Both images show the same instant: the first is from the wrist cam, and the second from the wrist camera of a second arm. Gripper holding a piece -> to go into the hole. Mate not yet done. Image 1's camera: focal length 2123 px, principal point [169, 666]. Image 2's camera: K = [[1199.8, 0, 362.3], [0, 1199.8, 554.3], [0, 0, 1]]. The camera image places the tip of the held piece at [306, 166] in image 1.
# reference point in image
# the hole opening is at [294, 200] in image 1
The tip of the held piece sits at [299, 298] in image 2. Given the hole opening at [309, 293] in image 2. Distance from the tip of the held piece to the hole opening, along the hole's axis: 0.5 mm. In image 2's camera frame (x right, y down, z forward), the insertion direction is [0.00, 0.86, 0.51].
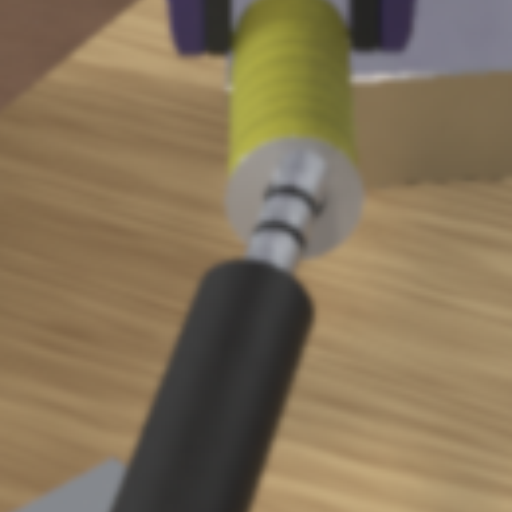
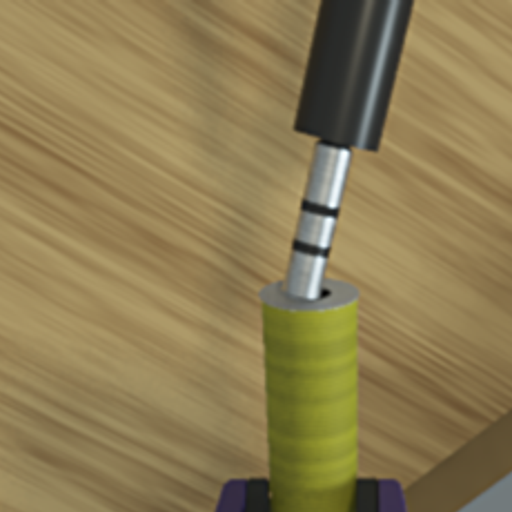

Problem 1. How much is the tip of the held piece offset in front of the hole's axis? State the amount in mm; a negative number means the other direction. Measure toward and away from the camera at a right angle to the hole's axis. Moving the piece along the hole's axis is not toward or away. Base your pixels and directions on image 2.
3

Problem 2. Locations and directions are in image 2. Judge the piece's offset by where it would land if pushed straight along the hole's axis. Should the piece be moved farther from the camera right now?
Yes

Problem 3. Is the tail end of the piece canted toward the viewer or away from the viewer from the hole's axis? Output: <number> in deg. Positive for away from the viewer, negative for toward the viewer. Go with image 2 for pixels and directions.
10

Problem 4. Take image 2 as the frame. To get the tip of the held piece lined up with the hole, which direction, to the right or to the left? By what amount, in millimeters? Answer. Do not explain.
1 mm right

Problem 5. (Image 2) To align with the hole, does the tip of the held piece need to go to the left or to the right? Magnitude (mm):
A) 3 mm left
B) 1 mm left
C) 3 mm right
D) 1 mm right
D

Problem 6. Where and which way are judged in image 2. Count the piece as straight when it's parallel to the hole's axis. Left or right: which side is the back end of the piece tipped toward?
Right

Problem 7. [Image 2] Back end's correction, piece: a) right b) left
b
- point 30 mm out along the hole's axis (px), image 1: [300, 460]
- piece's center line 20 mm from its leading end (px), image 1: [232, 370]
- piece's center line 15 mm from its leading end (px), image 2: [338, 129]
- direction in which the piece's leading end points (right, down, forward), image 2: [-0.24, 0.91, 0.34]
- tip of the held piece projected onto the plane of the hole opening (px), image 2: [299, 303]
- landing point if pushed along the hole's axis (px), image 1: [306, 163]

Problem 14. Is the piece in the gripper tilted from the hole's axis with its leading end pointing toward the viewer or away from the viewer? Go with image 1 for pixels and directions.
toward

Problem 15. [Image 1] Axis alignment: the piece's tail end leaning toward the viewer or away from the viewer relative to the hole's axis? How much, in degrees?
10° away
